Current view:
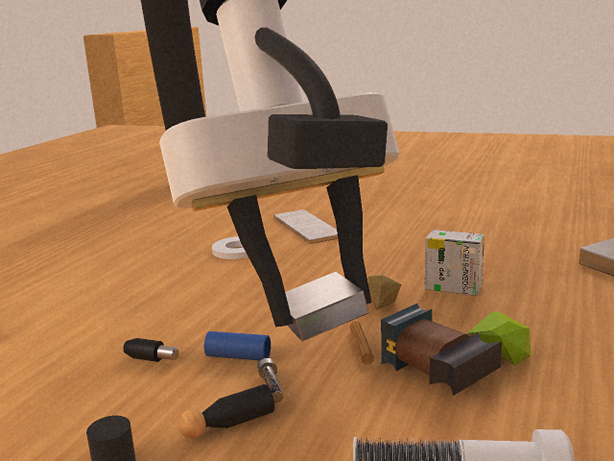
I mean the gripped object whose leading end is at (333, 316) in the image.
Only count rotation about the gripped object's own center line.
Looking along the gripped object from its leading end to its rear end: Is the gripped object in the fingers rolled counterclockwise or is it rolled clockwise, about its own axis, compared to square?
counterclockwise
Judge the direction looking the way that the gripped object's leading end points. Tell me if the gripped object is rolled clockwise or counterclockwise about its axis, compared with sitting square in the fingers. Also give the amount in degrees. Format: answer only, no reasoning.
clockwise, 9°
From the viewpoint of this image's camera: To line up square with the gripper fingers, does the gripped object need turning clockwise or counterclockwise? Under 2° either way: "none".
clockwise
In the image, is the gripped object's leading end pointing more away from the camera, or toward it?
toward
